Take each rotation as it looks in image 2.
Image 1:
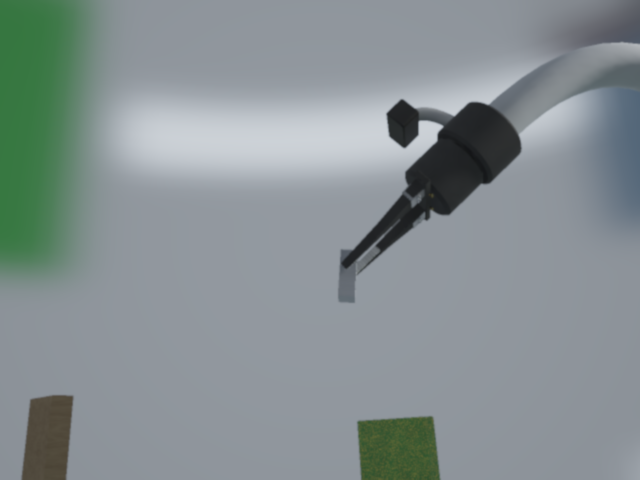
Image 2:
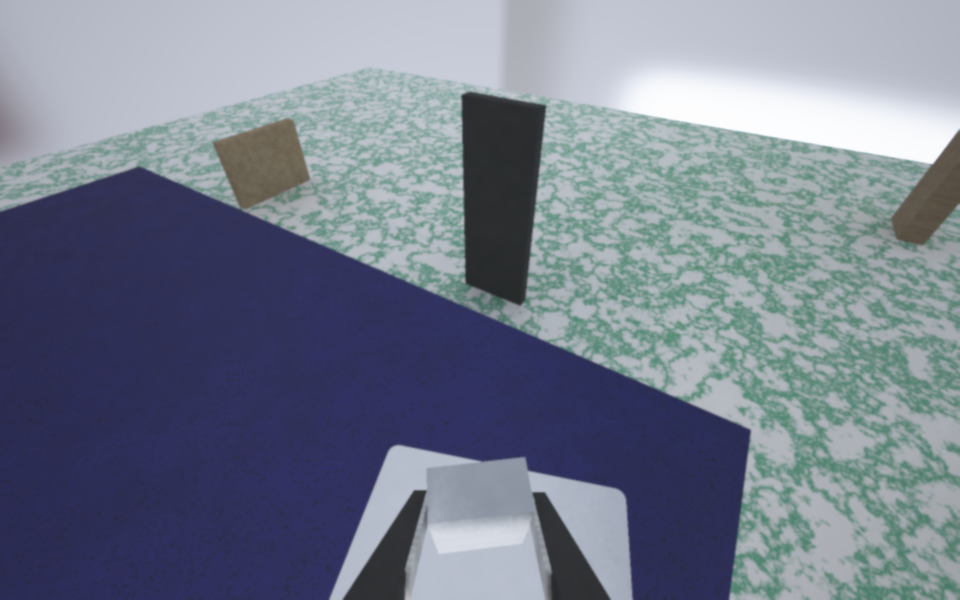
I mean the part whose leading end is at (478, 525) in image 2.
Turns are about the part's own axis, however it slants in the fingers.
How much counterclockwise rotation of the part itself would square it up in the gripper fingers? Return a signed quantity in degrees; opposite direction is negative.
-7

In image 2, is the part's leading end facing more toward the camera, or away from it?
away
